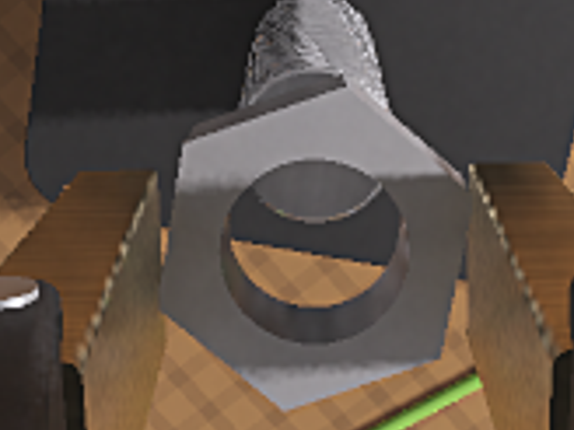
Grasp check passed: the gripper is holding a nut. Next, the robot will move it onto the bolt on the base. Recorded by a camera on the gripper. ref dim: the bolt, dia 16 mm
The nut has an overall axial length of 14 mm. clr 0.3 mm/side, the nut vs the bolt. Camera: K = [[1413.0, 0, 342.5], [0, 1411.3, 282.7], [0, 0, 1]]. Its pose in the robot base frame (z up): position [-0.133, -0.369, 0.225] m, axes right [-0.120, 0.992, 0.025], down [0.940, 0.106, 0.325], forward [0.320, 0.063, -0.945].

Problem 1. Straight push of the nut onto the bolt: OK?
No. Swing the nut's back end 6 deg down in the image, pivoting on its leading end. Shift the nut 7.3 mm up in the image. Then guide it straight on.

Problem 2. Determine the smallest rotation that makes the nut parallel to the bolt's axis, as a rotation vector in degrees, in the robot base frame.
[-1, 6, 0]

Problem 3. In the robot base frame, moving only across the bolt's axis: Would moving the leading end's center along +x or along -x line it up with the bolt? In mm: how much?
7.2 mm -x

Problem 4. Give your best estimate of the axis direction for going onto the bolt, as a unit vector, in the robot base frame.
[0.00, 0.00, -1.00]

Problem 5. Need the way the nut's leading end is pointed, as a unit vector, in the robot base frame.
[0.10, 0.01, -1.00]

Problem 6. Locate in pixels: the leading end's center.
(314, 223)

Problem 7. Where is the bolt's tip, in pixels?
(315, 146)

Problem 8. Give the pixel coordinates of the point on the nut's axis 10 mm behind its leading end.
(314, 244)

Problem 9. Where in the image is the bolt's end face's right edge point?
(390, 146)

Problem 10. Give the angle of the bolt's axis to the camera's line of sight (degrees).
13

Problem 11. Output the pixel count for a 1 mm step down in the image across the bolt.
10.1

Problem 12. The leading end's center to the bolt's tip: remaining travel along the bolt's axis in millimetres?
Hard to tell when looking along the axis: roughly 0 to 4 mm. A side view would settle it.

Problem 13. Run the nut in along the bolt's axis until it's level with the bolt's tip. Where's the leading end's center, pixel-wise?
(314, 219)

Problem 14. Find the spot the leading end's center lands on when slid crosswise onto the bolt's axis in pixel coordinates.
(315, 150)

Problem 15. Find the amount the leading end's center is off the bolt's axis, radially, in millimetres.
7.3
